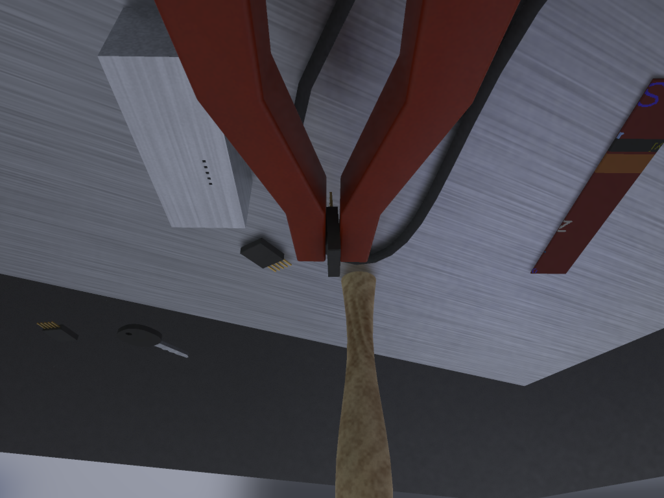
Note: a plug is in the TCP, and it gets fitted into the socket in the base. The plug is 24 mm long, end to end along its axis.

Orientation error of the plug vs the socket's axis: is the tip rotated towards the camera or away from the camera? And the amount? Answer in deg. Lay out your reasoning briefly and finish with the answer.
Tip at (330, 203)
20 mm back along its center line: (333, 253)
If it were straight, that would be at (329, 254)
The difference has a component of 1.4 px towards the camera
At about 2.0 px/mm, that's 1.4 / 2.0 = 0.7 mm
Its tail end leans asin(0.7 / 20) = 2° that way, so its tip points away from the camera
Answer: 2 degrees away
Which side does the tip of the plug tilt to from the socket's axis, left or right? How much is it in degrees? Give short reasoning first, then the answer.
Tip at (330, 203)
20 mm back along its center line: (333, 253)
If it were straight, that would be at (329, 254)
The difference has a component of 3.5 px right
At about 3.34 px/mm, that's 3.5 / 3.34 = 1.0 mm
Its tail end leans asin(1.0 / 20) = 3° that way, so its tip points left
Answer: 3 degrees left
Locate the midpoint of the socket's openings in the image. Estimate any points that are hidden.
(207, 173)
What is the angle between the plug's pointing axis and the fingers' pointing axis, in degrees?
89
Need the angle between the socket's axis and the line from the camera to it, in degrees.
47
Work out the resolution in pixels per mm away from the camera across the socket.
2.2
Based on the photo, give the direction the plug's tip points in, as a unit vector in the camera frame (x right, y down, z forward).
[-0.05, -0.79, 0.61]
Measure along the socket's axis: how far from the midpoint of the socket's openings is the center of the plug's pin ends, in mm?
8.3 mm
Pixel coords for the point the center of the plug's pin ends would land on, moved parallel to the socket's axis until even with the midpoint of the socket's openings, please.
(330, 184)
